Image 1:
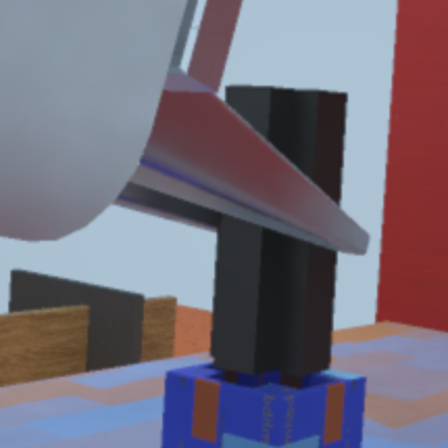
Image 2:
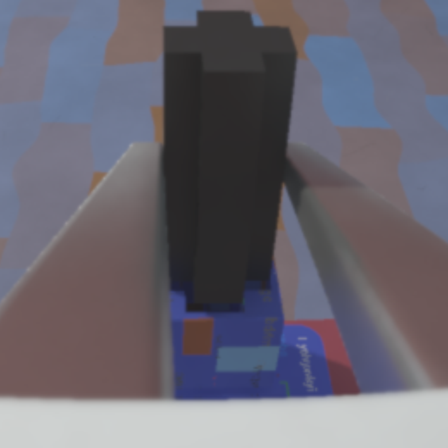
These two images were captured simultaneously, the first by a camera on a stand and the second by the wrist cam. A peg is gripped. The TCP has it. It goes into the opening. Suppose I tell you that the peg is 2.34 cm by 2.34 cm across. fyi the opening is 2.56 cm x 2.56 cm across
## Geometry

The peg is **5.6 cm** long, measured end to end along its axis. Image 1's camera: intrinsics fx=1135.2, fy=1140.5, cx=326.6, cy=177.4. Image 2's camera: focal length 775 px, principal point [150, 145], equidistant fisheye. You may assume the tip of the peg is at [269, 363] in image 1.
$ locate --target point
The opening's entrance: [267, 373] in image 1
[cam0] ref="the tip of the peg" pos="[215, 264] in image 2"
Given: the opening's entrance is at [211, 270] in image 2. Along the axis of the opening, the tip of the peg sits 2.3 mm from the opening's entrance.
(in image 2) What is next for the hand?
It's lined up and straight, so push it straight in.
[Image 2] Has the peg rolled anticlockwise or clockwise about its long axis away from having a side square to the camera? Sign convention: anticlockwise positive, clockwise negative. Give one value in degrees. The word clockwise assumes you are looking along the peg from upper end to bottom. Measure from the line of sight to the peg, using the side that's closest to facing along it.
+6
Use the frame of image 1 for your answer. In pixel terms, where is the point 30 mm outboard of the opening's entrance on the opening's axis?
[277, 227]
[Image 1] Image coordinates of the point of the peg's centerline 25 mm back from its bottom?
[276, 241]
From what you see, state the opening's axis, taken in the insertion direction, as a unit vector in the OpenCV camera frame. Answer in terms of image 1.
[-0.07, 1.00, 0.04]
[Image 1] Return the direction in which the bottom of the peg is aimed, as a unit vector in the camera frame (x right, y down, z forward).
[-0.06, 1.00, 0.04]
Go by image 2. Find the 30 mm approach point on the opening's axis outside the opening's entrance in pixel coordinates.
[219, 163]
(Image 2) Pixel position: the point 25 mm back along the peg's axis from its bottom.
[221, 175]
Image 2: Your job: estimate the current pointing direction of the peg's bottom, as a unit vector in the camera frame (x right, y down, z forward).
[0.01, 0.81, 0.58]
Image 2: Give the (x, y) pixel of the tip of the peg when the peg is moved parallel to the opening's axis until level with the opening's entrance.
[214, 272]
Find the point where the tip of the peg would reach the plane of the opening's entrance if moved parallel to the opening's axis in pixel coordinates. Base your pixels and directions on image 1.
[268, 374]
